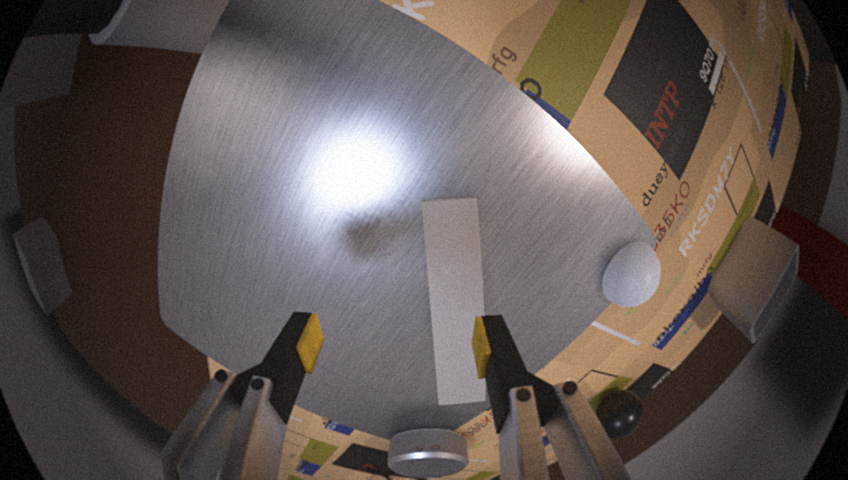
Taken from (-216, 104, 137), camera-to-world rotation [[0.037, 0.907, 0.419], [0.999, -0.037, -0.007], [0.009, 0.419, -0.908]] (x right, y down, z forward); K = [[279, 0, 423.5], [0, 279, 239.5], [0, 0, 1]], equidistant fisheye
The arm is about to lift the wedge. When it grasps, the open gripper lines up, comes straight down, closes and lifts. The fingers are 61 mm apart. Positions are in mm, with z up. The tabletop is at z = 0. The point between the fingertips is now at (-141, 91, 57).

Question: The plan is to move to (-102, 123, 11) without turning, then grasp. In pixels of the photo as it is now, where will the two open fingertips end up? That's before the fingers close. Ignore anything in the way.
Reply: (409, 323) and (508, 321)

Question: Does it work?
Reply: Yes

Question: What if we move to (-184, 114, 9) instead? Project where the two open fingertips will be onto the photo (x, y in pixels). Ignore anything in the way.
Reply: (380, 186) and (507, 188)

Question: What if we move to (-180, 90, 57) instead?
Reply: (292, 238) and (475, 238)

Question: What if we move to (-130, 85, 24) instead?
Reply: (332, 301) and (450, 303)

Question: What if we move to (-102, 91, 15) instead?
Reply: (356, 328) and (458, 330)

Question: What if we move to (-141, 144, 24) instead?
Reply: (446, 280) and (560, 277)

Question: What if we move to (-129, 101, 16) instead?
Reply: (364, 293) and (477, 293)

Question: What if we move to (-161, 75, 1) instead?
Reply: (316, 230) and (427, 230)
